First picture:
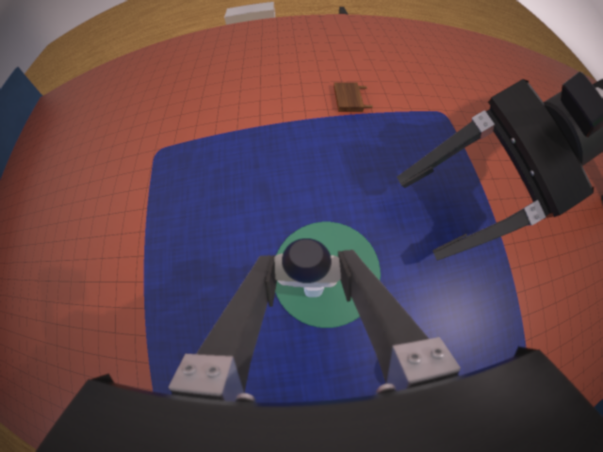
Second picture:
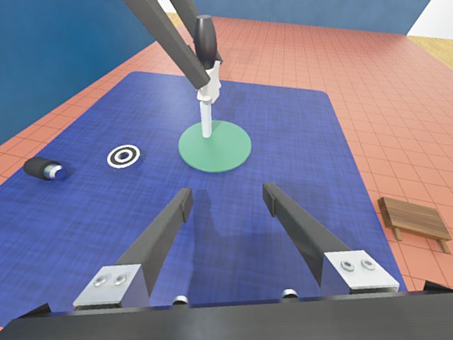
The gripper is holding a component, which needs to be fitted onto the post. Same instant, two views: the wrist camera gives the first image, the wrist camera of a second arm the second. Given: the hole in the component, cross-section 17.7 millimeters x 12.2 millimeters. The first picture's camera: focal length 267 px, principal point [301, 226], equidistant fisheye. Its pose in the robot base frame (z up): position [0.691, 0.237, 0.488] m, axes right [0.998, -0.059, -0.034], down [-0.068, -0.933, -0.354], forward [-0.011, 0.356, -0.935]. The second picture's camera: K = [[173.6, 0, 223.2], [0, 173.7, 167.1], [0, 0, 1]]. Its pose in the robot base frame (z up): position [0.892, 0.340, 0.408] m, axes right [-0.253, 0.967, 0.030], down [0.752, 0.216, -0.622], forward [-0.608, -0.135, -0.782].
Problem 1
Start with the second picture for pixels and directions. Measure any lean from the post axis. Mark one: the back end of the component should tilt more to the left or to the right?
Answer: right
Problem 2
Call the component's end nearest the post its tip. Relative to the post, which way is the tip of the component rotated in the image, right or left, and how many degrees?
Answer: Right, 2 degrees
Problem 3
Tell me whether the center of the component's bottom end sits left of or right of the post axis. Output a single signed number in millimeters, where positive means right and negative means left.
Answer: 6.4
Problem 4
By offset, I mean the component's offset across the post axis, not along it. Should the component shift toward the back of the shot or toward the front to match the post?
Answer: Toward the front
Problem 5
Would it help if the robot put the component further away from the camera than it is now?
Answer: No
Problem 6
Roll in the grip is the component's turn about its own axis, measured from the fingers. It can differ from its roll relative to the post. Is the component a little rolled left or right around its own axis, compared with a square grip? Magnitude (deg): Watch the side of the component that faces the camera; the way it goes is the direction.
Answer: Left, 6°
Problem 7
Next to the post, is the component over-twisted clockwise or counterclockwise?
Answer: clockwise
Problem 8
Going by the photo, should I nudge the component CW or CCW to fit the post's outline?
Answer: Nudge it 6° CCW.
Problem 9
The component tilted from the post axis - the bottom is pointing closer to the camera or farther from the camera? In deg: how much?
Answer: Closer, 1°
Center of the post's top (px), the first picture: [314, 282]
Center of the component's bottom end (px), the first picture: [307, 276]
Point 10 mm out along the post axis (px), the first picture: [314, 280]
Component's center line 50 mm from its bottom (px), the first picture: [306, 265]
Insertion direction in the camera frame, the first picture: [0.03, 0.35, 0.93]
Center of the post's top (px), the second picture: [205, 102]
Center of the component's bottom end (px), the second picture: [210, 98]
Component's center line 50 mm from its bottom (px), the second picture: [206, 54]
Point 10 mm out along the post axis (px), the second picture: [204, 94]
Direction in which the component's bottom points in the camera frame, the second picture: [0.01, 0.63, 0.78]
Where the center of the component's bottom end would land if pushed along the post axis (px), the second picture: [210, 100]
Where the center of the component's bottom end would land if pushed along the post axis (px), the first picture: [307, 276]
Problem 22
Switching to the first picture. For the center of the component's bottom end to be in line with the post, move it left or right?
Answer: Right
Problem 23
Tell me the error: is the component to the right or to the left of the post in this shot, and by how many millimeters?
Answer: To the left, 5.2 millimeters
